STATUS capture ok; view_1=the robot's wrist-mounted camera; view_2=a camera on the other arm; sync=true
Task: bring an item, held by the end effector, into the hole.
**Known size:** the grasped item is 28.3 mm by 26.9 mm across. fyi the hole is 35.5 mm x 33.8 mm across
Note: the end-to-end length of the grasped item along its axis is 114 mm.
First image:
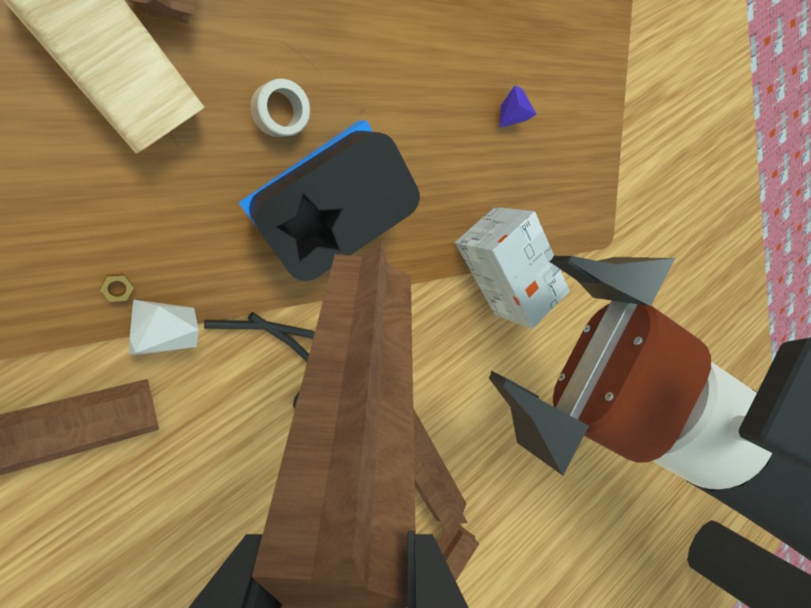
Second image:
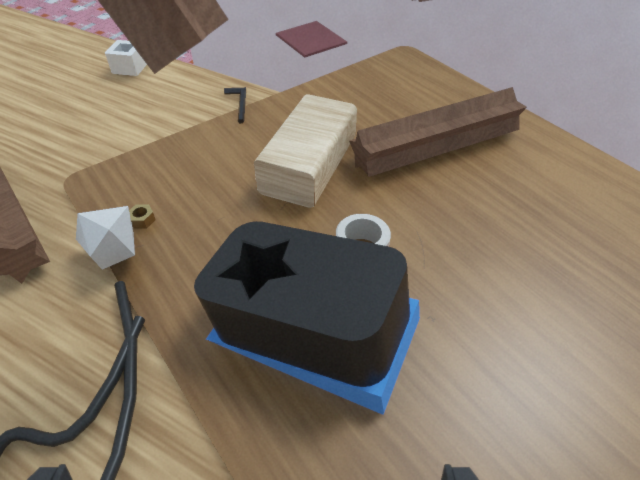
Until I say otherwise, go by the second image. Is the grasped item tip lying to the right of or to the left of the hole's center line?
Right

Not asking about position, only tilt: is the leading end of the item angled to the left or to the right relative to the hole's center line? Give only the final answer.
Right

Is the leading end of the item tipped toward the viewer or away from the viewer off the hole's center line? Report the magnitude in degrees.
Toward, 17°

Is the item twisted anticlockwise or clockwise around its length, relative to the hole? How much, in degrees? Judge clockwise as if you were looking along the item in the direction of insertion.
Clockwise, 27°

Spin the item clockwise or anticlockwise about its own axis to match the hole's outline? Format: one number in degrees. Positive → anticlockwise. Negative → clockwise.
27
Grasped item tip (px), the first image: [369, 275]
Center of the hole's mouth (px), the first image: [312, 229]
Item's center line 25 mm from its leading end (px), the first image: [365, 314]
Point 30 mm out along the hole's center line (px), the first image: [325, 241]
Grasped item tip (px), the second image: [188, 48]
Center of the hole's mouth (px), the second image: [258, 264]
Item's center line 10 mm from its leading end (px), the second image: [166, 17]
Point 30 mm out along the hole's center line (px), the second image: [239, 212]
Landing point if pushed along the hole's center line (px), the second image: [264, 263]
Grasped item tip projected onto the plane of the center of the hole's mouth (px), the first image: [315, 224]

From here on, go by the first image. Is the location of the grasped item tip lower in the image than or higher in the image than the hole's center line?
Higher
